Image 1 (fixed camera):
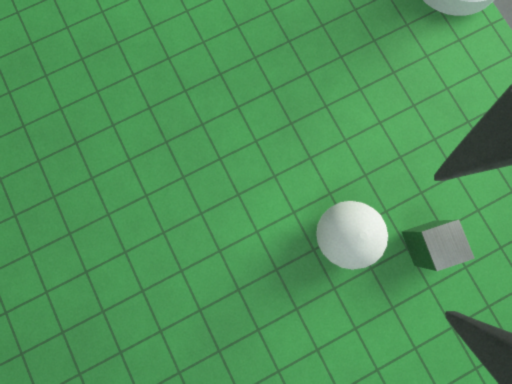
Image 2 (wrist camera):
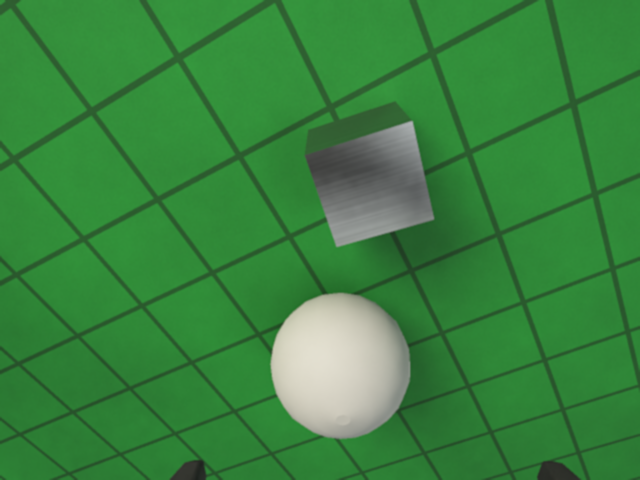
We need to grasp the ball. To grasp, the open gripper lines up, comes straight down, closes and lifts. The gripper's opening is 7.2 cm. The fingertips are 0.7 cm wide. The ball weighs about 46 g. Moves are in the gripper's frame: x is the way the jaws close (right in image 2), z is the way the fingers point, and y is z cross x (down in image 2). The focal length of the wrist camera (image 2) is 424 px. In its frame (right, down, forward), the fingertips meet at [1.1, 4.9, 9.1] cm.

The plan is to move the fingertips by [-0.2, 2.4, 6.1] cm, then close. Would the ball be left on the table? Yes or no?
No
